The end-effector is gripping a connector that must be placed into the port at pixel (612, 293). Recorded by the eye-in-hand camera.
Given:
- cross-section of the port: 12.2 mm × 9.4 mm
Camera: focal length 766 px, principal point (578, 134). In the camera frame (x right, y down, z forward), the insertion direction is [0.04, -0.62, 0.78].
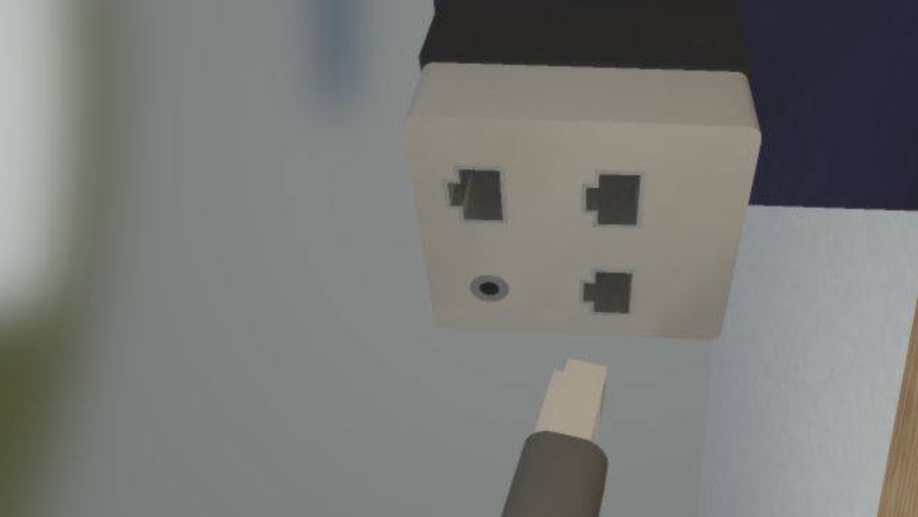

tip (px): (585, 385)
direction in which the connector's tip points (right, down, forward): [0.21, -0.51, 0.84]
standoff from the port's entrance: 26 mm
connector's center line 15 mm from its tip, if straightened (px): (582, 471)
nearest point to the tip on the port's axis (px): (612, 410)
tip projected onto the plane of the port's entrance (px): (589, 267)

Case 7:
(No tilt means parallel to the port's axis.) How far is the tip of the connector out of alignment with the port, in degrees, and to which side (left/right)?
10 degrees, right

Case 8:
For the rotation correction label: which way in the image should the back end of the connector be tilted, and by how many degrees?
Right, 10°

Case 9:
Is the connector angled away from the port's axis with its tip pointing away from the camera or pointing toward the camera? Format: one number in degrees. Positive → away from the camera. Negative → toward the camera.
7

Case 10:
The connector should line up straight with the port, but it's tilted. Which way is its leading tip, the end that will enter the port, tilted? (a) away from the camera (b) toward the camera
a

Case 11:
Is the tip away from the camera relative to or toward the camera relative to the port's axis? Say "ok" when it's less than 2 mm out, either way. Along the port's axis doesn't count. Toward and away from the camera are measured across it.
toward

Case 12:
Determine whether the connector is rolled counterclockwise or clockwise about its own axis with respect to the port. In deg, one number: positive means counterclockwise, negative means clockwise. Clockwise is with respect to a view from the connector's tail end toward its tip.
-2
